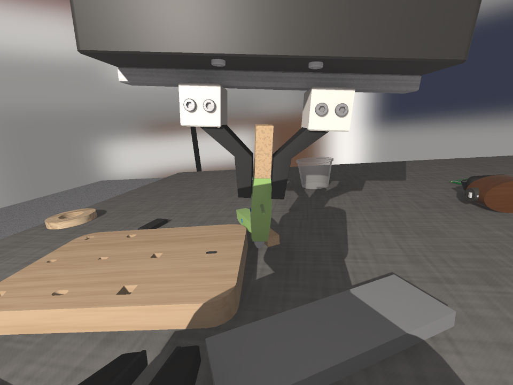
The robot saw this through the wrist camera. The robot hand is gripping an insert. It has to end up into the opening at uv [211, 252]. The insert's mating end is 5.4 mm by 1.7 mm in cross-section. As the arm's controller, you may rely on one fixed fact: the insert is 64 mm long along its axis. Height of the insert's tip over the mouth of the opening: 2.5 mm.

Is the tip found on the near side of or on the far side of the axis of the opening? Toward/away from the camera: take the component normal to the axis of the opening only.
Near side
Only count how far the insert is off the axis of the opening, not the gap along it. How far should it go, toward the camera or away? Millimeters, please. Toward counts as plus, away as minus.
-7.0 mm
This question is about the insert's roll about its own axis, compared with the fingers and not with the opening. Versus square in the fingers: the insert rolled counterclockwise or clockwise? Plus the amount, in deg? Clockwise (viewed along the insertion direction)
Hard to tell from this view: somewhere between 29° clockwise and 18° counterclockwise. I'd look again from closer, or from another side.
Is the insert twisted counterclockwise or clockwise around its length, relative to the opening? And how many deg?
Can't tell exactly from this view: probably between 2° clockwise and 44° counterclockwise. A closer look or another angle would help.
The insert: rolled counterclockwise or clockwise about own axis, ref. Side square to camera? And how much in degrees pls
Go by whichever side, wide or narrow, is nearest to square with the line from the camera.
Can't tell exactly from this view: somewhere between 28° clockwise and 19° counterclockwise. A closer look or another angle would help.
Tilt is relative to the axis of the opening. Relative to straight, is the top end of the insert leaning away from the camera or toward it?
It leans 8 degrees toward the camera.
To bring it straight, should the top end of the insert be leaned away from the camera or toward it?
Lean it 8 degrees away from the camera.
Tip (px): (259, 247)
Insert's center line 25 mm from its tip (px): (260, 205)
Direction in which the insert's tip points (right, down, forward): [-0.03, 0.93, 0.37]
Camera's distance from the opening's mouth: 14.2 cm
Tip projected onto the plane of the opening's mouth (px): (259, 251)
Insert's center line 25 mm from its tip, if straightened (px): (255, 203)
